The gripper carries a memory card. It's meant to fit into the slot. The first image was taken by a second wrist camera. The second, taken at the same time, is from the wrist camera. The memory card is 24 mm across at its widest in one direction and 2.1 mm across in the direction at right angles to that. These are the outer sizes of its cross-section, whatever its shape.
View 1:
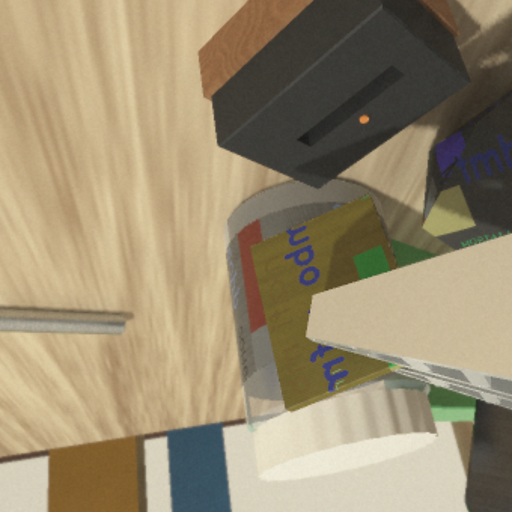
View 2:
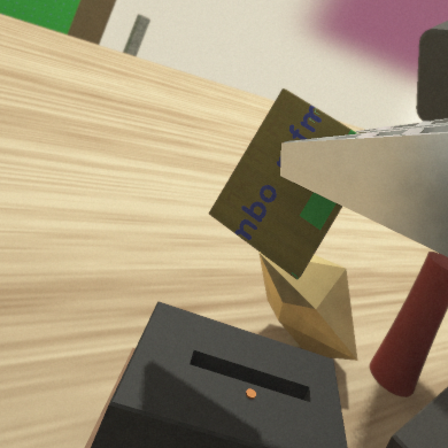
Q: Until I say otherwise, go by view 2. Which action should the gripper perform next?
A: Swing the memory card's tail end 7° left and 4° closer to the camera, pivoting on its leading end. Turn it 24° counterclockwise, as seen from its tail end. Shift the memory card 11 mm right and 5 mm closer to the camera. Then slide it straight in.
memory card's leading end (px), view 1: [310, 222]
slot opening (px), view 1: [348, 108]
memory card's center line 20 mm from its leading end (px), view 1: [338, 316]
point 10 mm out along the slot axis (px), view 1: [358, 148]
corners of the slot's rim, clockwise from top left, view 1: [296, 140], [391, 65], [405, 75], [310, 147]
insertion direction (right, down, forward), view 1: [-0.22, -0.87, 0.44]
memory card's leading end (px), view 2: [253, 245]
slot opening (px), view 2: [252, 376]
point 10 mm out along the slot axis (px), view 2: [271, 333]
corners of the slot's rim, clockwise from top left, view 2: [193, 349], [309, 386], [310, 402], [189, 364]
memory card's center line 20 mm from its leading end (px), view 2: [301, 164]
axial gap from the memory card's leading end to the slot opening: 23 mm
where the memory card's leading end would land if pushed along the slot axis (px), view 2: [211, 340]
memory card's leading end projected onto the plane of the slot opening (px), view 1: [290, 123]
